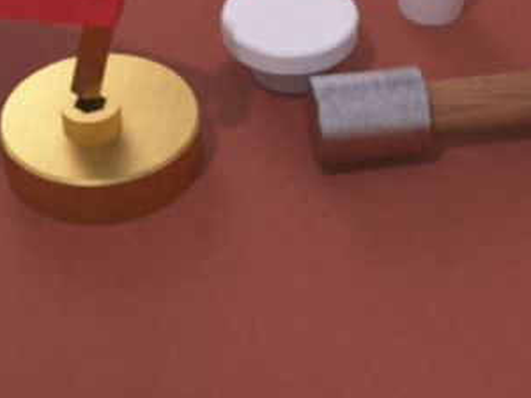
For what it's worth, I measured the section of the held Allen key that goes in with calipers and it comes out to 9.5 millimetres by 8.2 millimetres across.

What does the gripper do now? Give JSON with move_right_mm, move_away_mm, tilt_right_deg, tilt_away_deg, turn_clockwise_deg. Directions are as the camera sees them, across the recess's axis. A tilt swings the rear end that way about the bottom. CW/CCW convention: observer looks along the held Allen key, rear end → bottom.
{"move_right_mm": 1.0, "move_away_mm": 2.9, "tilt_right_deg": -14, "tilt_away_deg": -1, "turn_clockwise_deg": 4}
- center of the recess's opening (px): [90, 102]
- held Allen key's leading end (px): [85, 90]
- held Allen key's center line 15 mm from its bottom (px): [94, 48]
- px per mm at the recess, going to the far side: 2.3
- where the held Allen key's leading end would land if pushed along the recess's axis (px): [87, 109]
